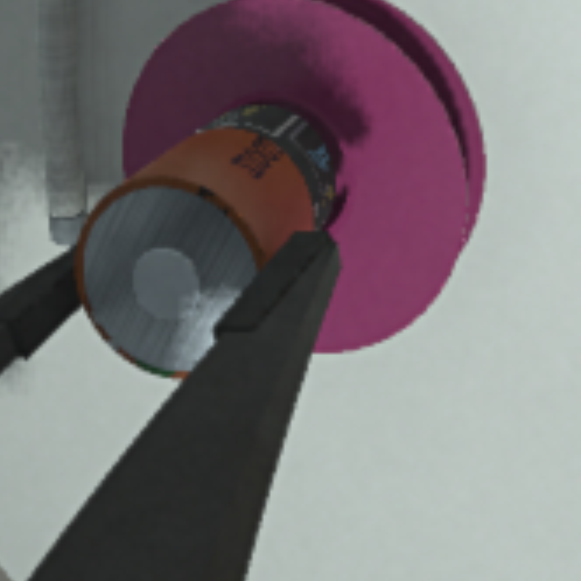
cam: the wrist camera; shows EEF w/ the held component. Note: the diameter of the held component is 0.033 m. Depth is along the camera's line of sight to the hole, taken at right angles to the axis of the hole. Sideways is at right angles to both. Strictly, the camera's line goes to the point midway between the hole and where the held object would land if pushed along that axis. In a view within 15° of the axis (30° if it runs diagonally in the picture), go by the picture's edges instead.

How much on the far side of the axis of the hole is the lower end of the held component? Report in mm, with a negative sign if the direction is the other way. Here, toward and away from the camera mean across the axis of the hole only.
+0.8
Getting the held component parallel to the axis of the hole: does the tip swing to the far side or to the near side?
Near side
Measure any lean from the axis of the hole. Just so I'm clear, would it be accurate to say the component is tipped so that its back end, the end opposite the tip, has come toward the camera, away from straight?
Yes
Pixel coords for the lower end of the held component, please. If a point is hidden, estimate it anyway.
x=261, y=180
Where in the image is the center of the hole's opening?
x=277, y=174
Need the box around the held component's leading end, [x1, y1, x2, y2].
[191, 104, 335, 254]
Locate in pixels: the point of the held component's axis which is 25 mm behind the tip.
x=230, y=214
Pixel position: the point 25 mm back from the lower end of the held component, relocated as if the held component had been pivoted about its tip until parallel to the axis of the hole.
x=209, y=230
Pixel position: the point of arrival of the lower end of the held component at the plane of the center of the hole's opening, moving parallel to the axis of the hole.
x=271, y=171
